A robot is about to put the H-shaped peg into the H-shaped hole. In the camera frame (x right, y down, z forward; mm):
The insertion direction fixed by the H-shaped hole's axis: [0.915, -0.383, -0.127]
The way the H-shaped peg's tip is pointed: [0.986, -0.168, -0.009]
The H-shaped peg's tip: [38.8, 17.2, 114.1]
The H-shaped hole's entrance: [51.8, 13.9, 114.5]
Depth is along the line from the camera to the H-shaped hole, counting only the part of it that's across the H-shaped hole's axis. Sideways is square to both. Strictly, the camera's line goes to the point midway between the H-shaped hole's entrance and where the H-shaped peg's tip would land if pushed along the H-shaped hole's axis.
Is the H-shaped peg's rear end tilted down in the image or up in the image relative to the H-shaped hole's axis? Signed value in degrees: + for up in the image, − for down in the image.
11

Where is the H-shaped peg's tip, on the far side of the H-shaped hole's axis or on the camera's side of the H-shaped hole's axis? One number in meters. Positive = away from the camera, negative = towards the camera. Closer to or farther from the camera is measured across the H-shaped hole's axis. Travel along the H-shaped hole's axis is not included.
-0.0026

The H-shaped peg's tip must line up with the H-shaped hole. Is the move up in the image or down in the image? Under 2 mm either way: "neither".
neither

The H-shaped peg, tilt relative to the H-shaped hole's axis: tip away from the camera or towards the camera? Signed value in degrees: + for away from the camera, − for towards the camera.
10
